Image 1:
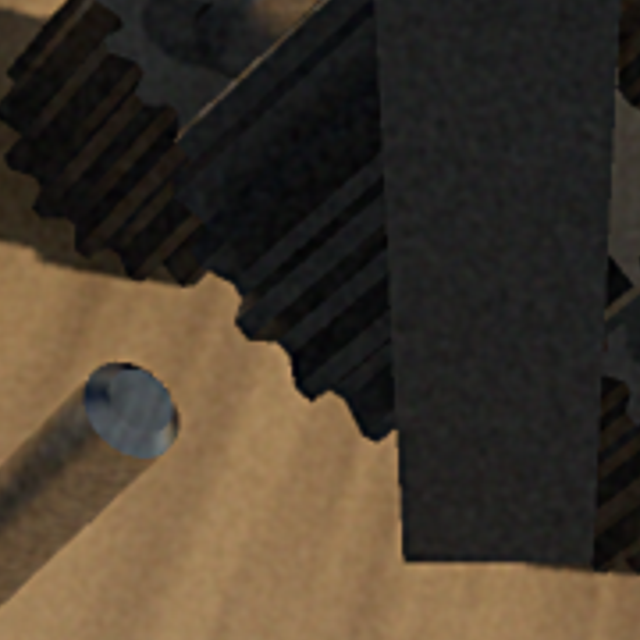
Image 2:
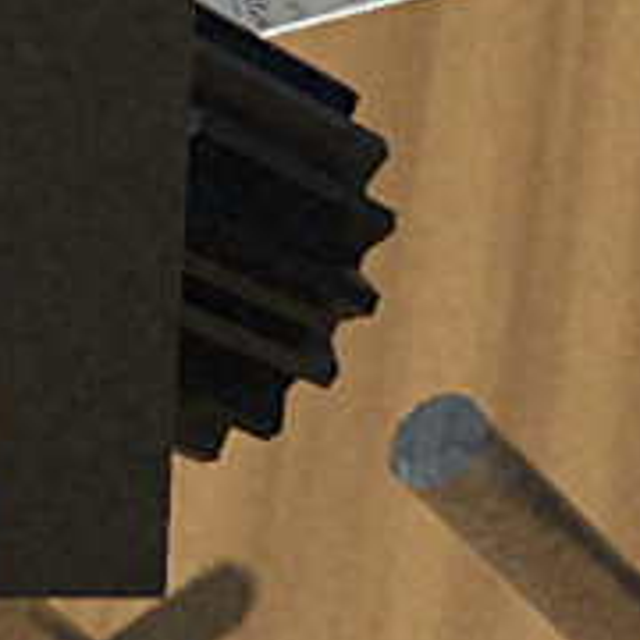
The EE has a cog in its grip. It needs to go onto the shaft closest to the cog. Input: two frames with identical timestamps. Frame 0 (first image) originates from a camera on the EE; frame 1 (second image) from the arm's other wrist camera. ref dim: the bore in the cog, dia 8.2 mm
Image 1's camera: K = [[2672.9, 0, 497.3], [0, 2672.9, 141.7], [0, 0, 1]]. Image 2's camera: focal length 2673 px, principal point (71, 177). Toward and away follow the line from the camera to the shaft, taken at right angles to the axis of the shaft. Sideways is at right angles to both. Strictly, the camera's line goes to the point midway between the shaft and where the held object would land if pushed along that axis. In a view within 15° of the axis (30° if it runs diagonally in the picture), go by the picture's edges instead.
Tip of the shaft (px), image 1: (141, 400)
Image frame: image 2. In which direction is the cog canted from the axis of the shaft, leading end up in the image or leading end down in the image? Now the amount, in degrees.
13.5 degrees up
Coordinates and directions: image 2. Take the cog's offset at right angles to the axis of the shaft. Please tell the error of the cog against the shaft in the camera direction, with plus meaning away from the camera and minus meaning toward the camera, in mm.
+3 mm
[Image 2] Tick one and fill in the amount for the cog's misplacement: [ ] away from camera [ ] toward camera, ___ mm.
Away from camera, 3 mm
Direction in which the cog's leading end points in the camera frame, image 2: [0.69, 0.33, 0.64]
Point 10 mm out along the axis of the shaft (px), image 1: (220, 323)
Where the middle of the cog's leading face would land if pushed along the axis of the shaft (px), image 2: (394, 422)
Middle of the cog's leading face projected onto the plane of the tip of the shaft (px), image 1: (169, 433)
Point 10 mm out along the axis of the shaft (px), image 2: (348, 353)
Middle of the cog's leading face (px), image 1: (338, 273)
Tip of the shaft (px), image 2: (427, 431)
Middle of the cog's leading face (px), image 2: (227, 258)
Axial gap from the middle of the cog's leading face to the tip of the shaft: 20 mm
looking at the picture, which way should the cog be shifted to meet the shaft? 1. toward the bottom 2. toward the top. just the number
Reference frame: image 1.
2
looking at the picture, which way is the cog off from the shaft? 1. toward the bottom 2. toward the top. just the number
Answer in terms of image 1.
1
